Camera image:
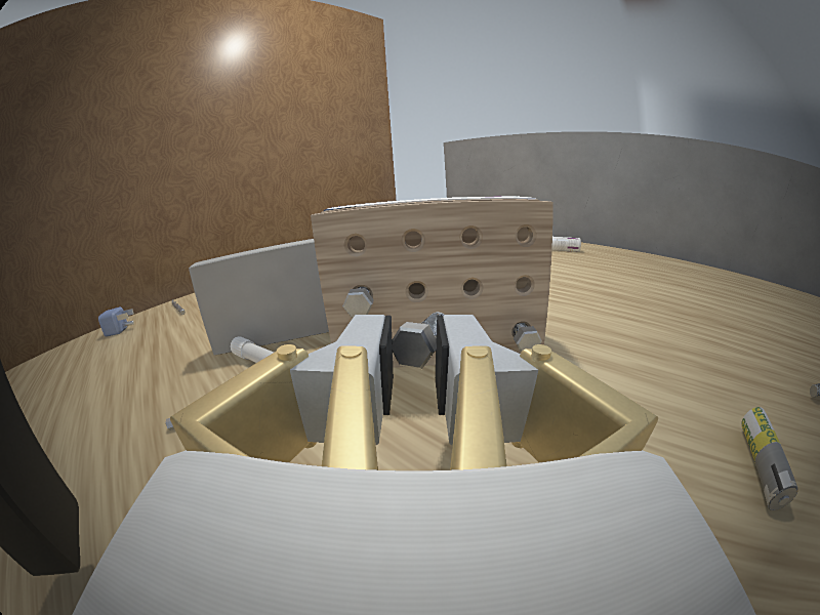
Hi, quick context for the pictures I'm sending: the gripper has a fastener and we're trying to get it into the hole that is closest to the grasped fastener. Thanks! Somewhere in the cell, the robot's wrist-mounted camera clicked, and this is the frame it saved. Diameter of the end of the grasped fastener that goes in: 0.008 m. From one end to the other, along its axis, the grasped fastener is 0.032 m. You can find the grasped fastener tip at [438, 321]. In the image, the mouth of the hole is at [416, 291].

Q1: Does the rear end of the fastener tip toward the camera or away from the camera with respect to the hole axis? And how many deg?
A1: toward, 10.6°
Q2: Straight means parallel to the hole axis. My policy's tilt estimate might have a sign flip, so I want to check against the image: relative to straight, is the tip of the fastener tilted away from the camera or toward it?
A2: The tip is tilted away from the camera.
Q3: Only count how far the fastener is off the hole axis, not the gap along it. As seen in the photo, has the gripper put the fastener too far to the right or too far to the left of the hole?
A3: It has put it too far to the right.
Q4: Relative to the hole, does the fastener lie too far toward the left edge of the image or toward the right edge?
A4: It lies too far toward the right edge.
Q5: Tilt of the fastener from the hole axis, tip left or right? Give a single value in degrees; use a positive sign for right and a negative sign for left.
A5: 18.2
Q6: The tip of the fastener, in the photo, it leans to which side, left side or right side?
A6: right
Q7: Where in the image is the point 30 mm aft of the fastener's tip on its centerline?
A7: [412, 346]
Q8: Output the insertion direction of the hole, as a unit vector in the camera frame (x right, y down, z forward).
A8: [0.00, -0.38, 0.93]
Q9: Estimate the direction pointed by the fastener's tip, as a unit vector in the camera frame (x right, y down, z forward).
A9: [0.33, -0.22, 0.92]
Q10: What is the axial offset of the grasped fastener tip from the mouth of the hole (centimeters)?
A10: 3.83 cm
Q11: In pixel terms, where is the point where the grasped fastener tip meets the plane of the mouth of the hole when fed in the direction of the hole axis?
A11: [433, 290]
